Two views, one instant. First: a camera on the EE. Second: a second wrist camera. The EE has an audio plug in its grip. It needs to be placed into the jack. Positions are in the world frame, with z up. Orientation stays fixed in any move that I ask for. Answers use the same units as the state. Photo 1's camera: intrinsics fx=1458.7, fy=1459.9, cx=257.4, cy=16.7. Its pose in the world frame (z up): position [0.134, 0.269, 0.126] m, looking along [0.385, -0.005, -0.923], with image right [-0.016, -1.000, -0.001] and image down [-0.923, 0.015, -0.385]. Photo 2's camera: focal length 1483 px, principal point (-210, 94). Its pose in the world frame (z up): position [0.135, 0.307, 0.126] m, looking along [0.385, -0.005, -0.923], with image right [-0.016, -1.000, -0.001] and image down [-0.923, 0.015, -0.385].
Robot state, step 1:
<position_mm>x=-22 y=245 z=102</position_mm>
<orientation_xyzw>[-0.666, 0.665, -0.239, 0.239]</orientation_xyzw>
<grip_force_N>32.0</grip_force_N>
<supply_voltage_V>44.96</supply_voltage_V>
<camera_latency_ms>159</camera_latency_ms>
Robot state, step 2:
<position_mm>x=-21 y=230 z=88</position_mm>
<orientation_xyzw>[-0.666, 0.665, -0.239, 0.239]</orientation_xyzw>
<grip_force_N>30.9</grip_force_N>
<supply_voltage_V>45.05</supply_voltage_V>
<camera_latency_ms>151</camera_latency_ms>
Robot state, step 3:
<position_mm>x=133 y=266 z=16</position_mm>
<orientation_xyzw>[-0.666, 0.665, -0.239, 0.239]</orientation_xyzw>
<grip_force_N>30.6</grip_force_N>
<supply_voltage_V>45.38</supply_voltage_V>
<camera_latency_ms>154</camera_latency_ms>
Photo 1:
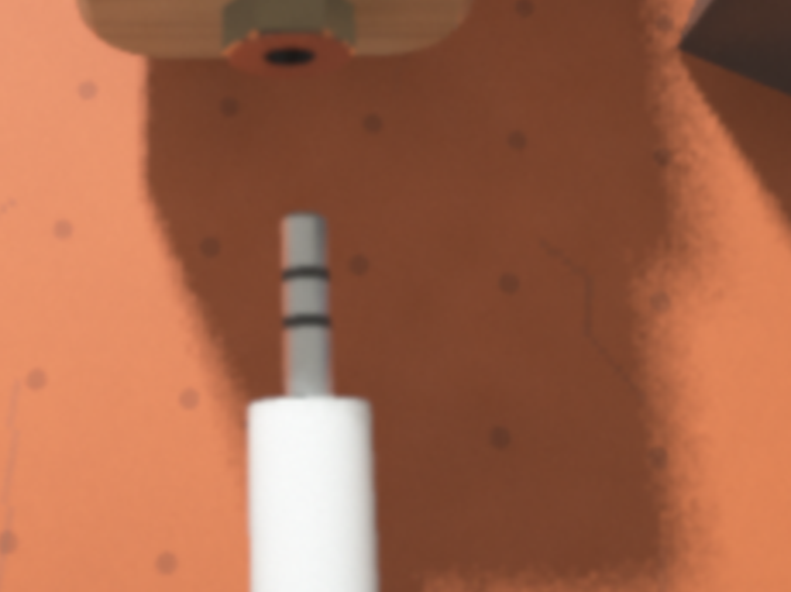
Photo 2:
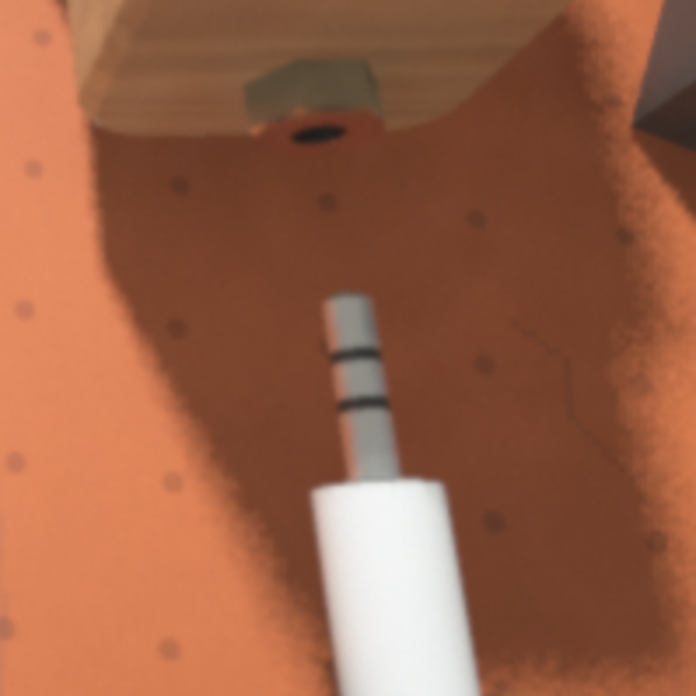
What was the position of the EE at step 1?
x=-22 y=245 z=102
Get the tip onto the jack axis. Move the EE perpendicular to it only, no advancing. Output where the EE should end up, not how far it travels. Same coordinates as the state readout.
x=133 y=267 z=18
